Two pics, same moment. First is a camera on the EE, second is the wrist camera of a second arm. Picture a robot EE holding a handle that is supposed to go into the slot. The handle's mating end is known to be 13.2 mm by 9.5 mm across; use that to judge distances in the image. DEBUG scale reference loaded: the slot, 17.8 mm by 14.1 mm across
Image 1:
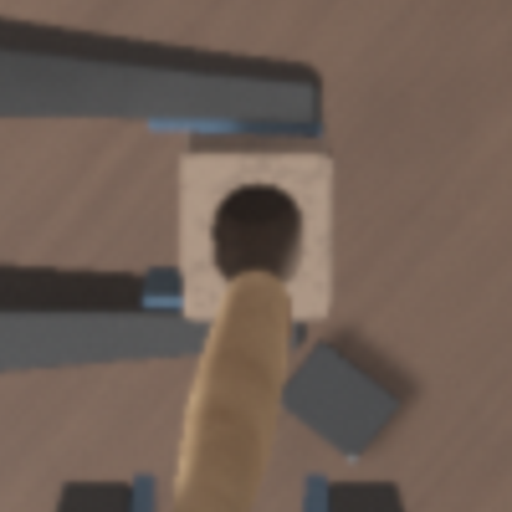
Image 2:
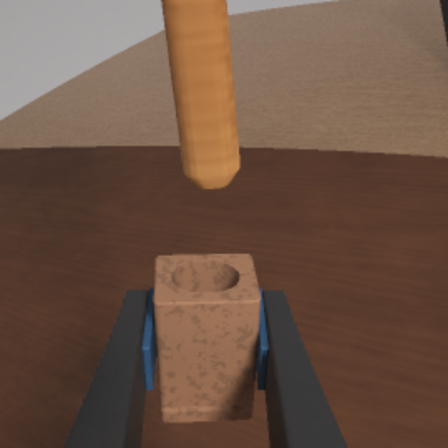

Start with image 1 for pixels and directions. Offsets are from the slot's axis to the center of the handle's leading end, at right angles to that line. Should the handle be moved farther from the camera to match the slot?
No
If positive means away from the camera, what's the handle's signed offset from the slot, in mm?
+1.7 mm
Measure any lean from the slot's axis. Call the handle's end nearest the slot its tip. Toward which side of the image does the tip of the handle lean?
Right
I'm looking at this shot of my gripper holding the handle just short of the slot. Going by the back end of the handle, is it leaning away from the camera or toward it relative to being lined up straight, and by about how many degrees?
Toward the camera, 6°
